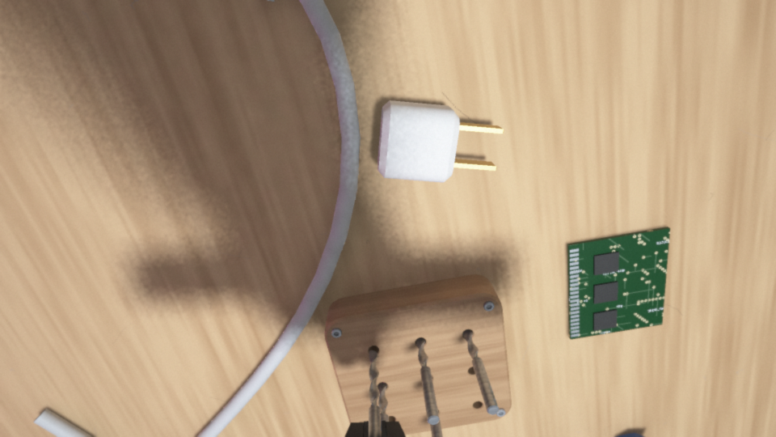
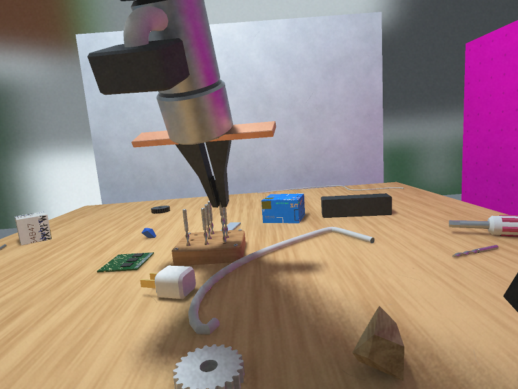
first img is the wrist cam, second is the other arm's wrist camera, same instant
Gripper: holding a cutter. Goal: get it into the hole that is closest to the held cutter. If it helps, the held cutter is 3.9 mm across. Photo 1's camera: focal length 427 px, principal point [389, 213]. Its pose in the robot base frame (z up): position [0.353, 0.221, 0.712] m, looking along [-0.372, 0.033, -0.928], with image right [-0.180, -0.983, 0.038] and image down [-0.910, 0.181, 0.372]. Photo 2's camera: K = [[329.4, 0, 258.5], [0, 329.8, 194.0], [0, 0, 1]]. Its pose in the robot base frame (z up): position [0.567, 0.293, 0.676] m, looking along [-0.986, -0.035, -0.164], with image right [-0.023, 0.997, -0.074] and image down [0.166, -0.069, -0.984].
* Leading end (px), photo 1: [373, 352]
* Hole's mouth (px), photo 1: [373, 350]
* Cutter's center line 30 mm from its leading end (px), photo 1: [374, 413]
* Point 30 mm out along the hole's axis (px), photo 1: [374, 410]
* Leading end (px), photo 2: [224, 241]
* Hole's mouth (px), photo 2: [224, 242]
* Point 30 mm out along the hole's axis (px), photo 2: [222, 214]
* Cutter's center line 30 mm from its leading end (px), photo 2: [221, 213]
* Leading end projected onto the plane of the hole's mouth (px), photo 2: [224, 242]
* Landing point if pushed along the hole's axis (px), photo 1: [373, 350]
